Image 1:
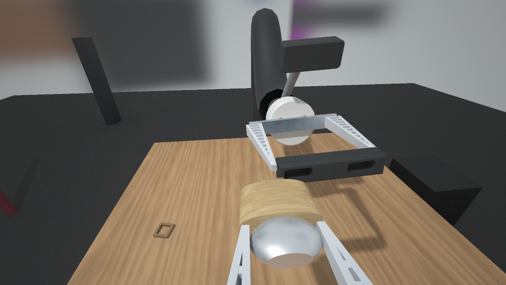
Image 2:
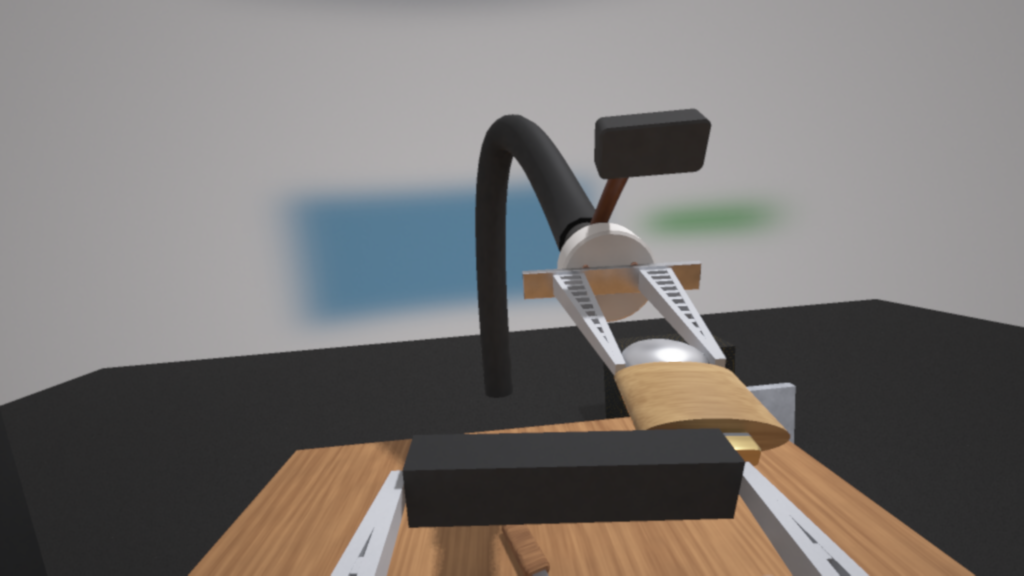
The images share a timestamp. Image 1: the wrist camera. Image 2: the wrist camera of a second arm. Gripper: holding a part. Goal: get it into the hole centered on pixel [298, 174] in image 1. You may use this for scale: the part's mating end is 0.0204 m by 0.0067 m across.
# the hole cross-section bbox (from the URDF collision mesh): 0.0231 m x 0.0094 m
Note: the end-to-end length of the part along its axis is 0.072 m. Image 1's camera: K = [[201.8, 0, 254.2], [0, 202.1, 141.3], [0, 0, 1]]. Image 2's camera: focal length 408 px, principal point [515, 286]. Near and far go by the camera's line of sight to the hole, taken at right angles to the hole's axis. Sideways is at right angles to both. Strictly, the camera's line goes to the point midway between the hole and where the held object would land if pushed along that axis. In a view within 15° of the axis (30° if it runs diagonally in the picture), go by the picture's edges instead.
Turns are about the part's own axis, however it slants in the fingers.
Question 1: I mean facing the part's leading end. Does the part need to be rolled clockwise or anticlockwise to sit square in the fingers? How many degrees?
4 deg anticlockwise
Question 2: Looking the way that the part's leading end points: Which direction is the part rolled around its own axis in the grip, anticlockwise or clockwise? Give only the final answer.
Anticlockwise
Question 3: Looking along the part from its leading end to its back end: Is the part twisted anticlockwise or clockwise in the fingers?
Clockwise
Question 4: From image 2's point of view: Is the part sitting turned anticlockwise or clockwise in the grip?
Clockwise
